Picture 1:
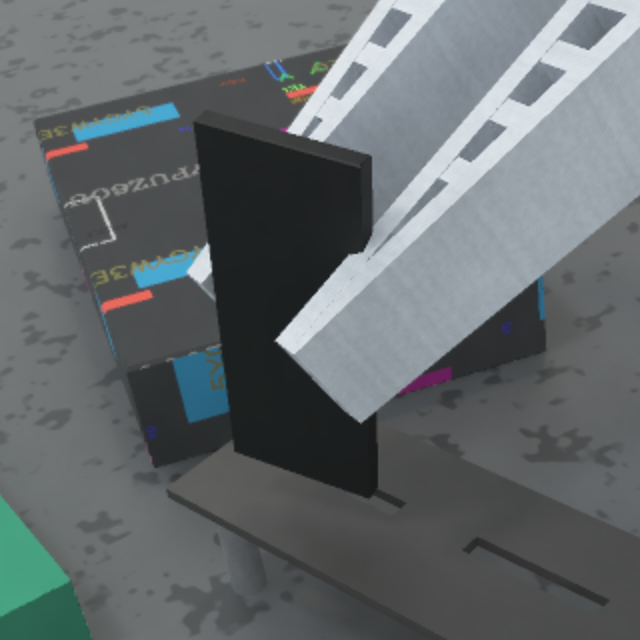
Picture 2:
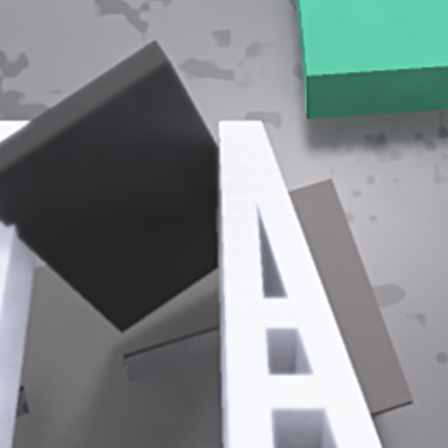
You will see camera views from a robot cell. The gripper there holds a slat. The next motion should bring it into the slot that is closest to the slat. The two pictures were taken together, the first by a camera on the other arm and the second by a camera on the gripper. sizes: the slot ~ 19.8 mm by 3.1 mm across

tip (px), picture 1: x=305, y=470
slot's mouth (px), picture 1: x=342, y=482
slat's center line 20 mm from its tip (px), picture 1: x=296, y=346
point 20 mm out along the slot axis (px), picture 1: x=319, y=355
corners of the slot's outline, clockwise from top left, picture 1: x=280, y=462, x=296, y=450, x=407, y=502, x=391, y=516
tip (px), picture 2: x=190, y=275
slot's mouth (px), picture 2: x=211, y=341
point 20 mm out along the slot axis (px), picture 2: x=199, y=286
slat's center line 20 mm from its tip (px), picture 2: x=145, y=218
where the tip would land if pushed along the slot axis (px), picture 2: x=194, y=292
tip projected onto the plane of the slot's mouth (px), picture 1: x=313, y=507
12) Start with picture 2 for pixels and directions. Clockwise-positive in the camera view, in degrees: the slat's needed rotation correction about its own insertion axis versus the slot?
15°
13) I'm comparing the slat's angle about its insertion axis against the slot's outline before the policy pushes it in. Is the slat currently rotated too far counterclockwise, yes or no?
Yes.
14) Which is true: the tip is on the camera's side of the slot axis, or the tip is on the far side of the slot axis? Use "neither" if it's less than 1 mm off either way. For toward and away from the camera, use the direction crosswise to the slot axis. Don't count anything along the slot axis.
far side
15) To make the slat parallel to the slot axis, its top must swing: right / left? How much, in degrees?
9° right
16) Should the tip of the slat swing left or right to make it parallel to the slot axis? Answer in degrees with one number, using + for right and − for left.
-9
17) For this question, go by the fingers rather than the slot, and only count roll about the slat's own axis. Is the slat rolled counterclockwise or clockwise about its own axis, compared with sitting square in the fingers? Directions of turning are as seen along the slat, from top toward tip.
counterclockwise
